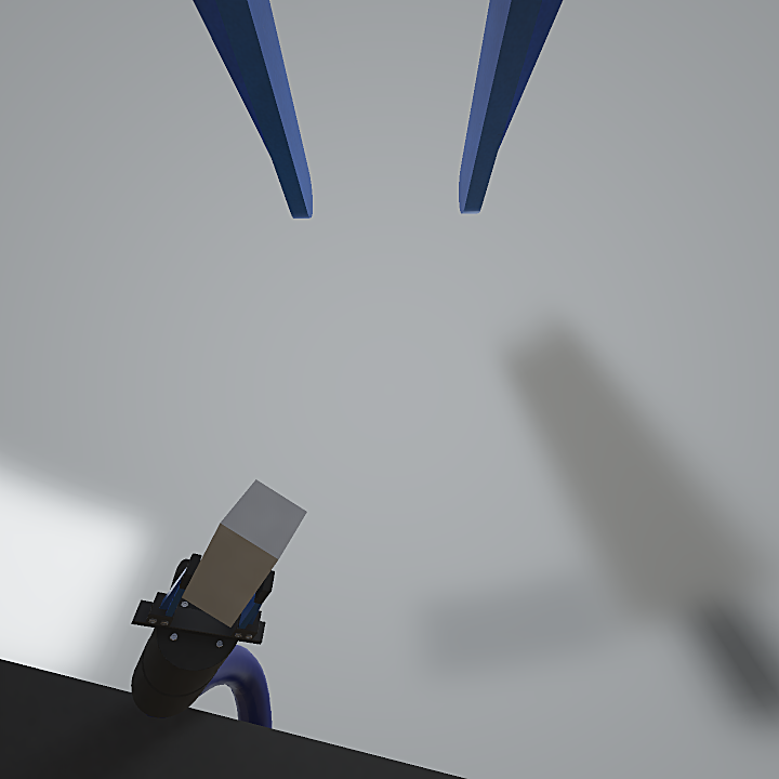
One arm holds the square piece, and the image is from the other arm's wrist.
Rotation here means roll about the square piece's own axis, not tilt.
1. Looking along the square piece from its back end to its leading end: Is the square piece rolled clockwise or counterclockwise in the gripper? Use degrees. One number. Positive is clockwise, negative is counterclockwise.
-20
